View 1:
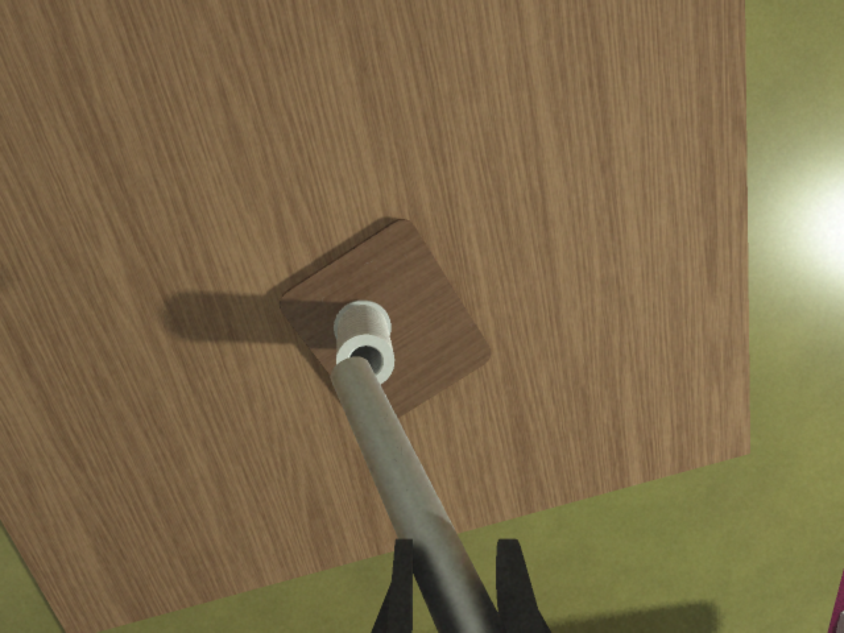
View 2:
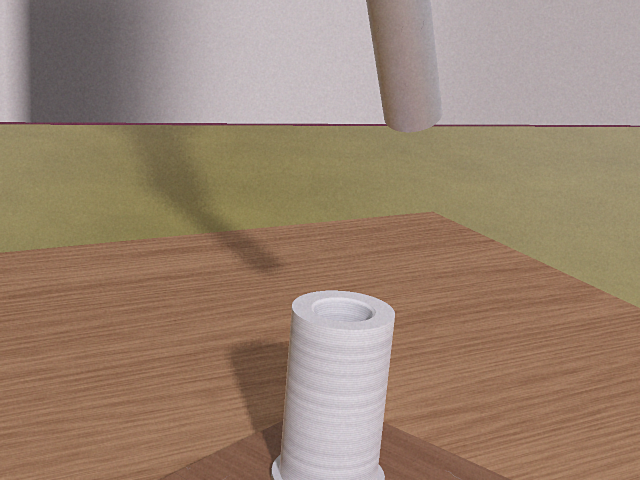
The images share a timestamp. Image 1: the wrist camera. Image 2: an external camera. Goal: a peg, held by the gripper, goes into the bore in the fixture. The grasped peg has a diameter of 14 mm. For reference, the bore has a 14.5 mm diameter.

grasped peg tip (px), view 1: x=350, y=372
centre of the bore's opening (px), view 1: x=365, y=361
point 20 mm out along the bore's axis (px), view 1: x=367, y=381
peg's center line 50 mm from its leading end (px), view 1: x=407, y=492
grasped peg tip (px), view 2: x=413, y=115
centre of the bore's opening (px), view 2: x=343, y=309
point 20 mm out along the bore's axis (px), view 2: x=350, y=231
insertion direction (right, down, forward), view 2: [-0.08, 0.95, 0.31]
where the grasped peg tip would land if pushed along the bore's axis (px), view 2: x=393, y=297
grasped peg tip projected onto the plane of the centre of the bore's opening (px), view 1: x=349, y=328
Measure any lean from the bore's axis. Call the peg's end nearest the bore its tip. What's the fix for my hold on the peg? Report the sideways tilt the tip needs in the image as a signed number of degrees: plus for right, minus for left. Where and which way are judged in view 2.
-12°
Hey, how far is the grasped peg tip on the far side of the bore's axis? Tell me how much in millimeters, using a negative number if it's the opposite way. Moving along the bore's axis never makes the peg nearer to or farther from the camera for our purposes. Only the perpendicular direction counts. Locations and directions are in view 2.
11.9
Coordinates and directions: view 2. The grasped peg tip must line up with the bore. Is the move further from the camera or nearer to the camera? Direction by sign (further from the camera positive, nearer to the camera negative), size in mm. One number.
-11.9
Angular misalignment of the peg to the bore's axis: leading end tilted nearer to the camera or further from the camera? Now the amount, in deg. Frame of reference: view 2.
further, 24°
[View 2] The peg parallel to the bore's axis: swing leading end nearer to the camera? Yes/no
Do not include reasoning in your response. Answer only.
yes
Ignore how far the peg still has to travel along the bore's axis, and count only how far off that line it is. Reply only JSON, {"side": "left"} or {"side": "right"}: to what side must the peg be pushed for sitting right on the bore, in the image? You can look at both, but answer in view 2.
{"side": "left"}
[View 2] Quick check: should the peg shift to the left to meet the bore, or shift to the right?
It should shift to the left.
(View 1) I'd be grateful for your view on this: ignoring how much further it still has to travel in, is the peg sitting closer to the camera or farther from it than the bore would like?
closer
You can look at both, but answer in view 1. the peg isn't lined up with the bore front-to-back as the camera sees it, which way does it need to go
back, away from the camera
